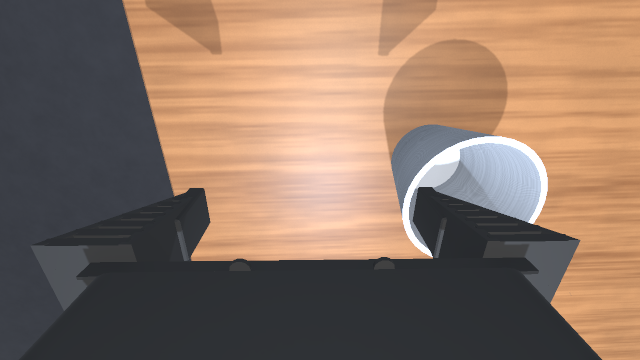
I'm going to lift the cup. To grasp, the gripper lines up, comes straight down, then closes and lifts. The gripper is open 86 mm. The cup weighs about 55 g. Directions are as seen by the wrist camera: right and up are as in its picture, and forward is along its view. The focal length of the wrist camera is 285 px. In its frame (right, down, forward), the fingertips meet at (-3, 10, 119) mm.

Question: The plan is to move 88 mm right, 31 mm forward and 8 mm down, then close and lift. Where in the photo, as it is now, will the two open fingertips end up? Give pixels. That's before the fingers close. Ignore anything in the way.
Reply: (400, 215) and (561, 214)

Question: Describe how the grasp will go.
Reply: The fingers miss it, and close on air.

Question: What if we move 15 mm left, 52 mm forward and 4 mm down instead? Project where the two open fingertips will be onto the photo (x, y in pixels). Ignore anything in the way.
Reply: (216, 204) and (361, 203)
